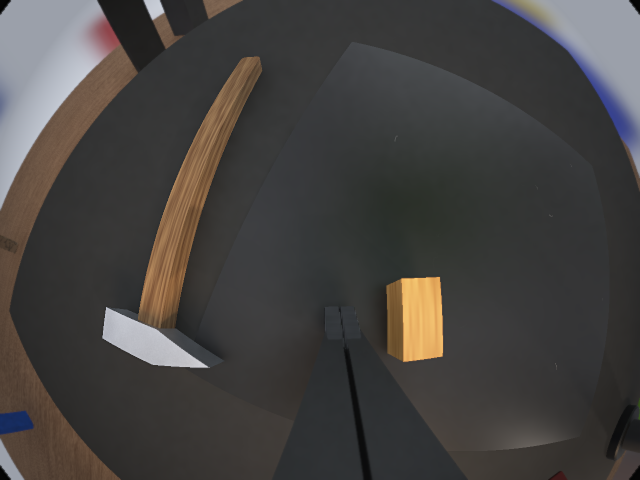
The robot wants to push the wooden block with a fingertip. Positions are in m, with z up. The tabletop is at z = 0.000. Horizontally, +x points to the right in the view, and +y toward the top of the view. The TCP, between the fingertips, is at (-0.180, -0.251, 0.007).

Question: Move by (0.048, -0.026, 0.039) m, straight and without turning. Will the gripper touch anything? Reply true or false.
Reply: true
